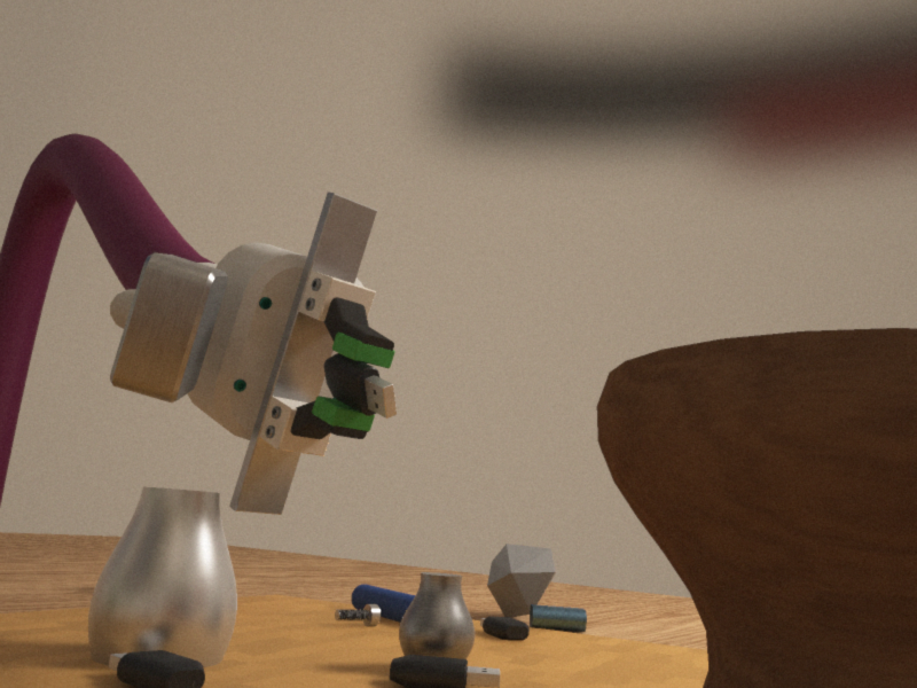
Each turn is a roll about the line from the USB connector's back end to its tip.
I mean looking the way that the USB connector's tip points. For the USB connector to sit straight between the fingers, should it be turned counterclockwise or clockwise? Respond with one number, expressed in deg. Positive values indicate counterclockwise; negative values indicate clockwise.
29

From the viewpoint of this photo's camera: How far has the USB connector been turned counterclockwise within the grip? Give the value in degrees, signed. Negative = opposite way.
29
